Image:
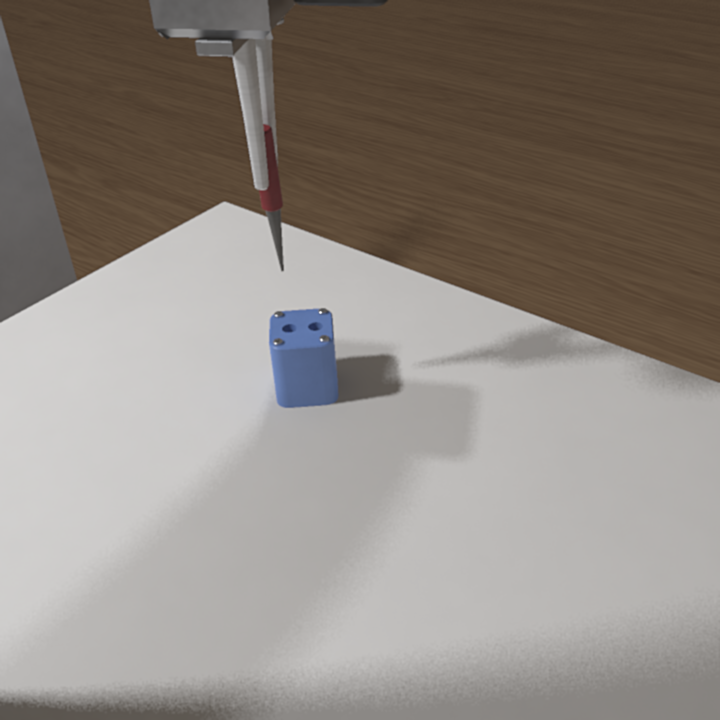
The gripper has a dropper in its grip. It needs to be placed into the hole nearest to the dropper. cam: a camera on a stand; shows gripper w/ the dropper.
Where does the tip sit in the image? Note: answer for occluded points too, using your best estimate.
[282, 270]

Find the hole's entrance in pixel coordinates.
[289, 328]

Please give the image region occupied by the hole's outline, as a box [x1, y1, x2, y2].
[281, 324, 296, 332]

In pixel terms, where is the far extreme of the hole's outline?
[288, 324]

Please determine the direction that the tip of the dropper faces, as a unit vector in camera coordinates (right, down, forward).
[0.07, 0.77, 0.63]

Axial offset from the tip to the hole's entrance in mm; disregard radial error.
38.5 mm

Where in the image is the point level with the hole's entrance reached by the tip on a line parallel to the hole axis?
[289, 327]

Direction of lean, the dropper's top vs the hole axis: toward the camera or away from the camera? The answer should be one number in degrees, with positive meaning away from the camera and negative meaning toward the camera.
-1

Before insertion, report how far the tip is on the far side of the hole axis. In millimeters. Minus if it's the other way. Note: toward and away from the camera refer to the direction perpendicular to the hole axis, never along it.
+0.6

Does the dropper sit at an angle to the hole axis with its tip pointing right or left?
Right

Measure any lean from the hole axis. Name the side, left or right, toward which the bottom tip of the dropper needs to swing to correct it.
left

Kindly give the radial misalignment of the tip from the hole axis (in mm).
0.6 mm

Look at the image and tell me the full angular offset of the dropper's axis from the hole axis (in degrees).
2°
